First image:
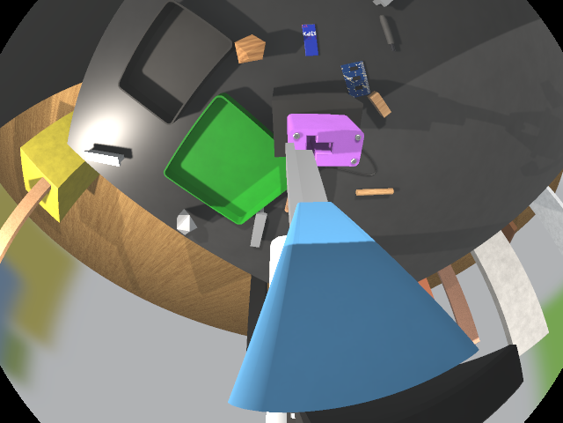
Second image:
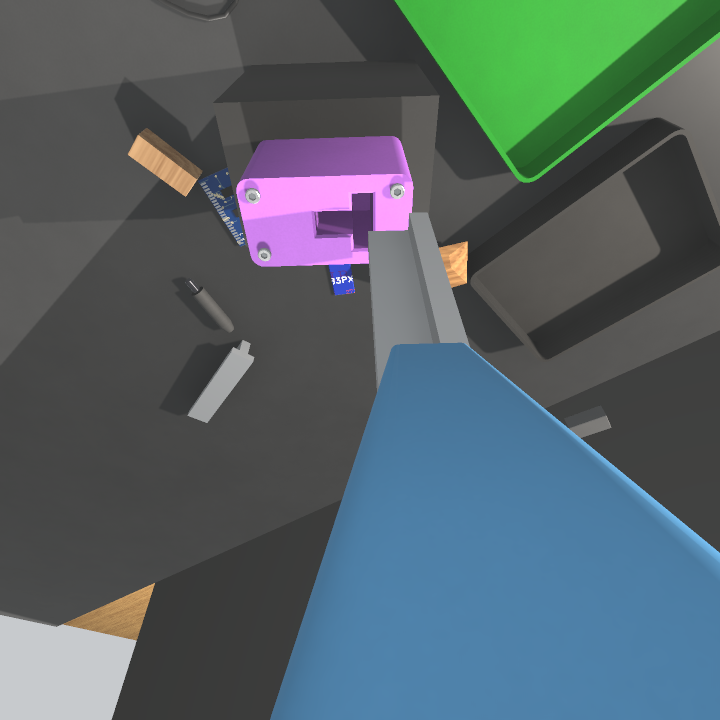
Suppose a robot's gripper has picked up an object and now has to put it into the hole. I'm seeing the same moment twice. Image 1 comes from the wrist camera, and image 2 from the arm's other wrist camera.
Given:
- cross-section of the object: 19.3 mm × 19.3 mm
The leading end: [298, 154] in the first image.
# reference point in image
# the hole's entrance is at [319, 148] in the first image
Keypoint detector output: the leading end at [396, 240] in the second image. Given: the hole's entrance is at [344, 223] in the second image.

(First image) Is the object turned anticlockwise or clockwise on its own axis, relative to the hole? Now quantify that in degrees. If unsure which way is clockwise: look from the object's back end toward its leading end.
0°
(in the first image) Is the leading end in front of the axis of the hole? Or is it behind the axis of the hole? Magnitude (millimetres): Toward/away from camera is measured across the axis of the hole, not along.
6.2 mm in front
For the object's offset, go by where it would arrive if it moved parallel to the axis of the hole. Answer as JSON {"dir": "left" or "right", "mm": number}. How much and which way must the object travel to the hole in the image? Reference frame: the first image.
{"dir": "right", "mm": 16.8}
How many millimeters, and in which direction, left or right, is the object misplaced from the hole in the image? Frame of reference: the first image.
16.8 mm, left
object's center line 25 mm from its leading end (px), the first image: [302, 172]
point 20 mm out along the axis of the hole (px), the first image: [324, 160]
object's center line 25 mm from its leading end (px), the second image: [403, 280]
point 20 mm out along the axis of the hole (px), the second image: [343, 250]
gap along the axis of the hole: 12.4 mm
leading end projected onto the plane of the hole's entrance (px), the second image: [393, 224]
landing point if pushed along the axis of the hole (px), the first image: [297, 147]
